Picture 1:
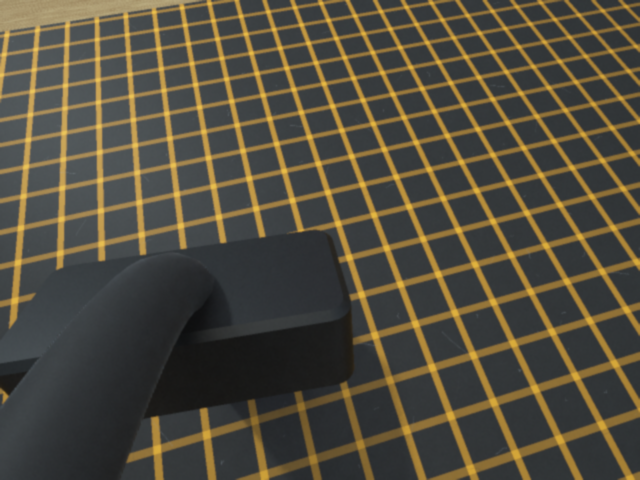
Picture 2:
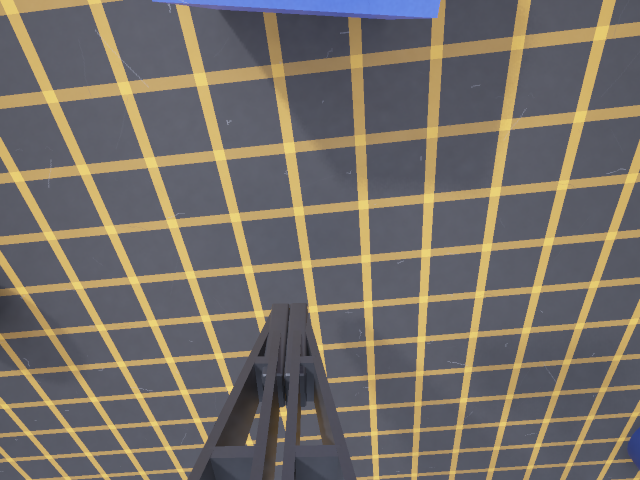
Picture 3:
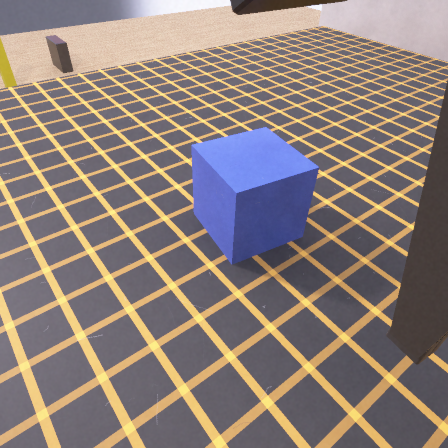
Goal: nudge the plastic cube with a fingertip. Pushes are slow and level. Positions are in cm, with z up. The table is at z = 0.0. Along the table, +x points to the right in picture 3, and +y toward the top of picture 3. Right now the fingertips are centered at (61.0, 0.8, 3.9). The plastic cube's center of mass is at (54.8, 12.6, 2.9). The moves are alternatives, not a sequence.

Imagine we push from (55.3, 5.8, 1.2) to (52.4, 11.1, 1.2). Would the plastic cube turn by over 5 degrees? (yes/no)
yes

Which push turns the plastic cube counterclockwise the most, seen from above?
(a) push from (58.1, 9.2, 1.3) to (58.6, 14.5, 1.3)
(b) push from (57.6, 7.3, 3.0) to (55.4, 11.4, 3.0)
(a)

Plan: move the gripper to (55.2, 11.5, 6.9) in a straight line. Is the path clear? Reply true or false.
true

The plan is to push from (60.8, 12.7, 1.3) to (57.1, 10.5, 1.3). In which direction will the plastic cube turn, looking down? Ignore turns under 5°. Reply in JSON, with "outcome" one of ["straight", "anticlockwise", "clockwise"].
{"outcome": "clockwise"}

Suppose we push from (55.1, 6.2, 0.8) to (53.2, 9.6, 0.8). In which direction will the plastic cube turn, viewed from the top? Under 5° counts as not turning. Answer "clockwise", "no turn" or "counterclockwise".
clockwise

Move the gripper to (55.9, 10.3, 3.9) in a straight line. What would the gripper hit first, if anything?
The plastic cube

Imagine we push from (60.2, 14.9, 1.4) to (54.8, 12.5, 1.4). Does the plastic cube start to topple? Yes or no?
No

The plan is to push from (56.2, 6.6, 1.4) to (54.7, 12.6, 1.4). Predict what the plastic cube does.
It slides along with almost no turn.

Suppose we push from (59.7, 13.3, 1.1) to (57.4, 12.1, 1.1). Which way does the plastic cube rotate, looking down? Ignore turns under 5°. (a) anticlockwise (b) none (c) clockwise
c
